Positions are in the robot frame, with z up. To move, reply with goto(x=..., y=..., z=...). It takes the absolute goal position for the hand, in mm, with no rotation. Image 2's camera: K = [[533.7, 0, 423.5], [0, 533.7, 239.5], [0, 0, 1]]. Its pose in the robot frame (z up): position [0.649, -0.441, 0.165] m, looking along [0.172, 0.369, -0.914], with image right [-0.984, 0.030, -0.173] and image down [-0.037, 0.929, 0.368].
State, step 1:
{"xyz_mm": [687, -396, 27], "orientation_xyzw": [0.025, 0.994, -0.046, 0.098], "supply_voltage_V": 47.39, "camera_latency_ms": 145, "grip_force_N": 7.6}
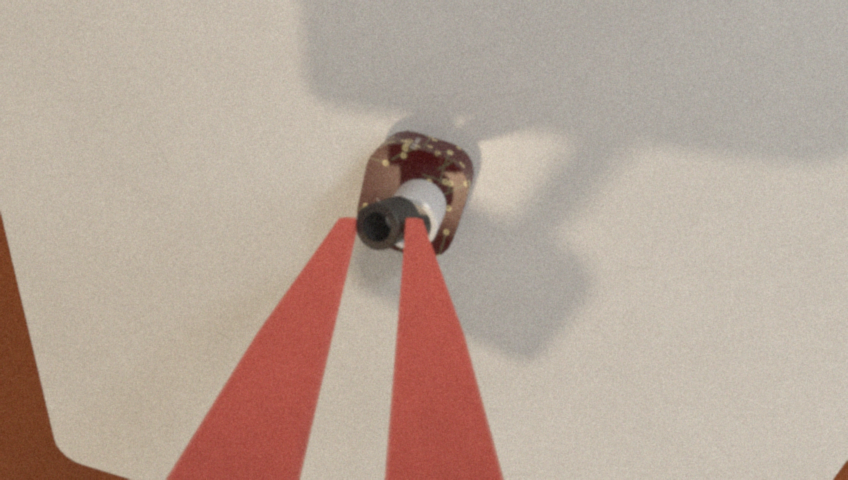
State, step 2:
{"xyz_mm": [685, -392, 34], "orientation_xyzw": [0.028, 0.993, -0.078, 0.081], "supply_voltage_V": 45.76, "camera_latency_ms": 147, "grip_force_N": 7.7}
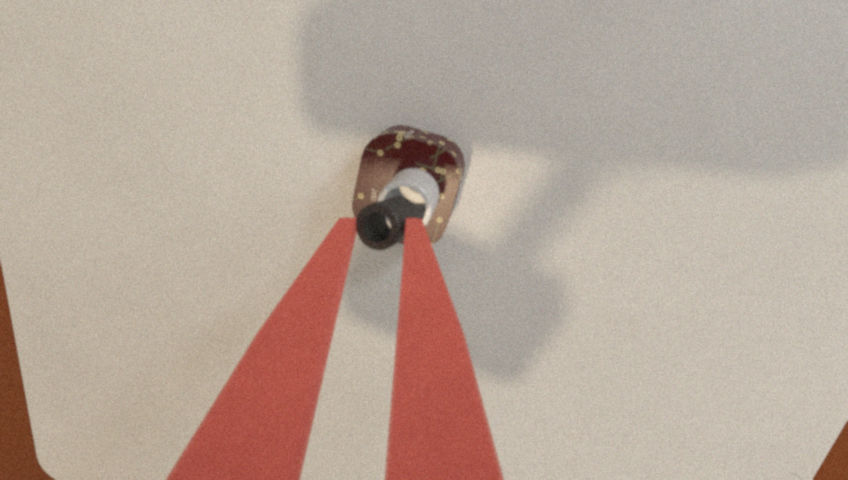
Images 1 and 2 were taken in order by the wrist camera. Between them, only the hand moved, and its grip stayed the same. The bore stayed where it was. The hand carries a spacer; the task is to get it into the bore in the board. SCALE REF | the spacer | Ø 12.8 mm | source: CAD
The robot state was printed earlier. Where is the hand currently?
[685, -392, 34]
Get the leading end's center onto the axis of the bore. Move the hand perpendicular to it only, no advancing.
goto(x=685, y=-392, z=34)
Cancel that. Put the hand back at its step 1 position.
goto(x=687, y=-396, z=27)
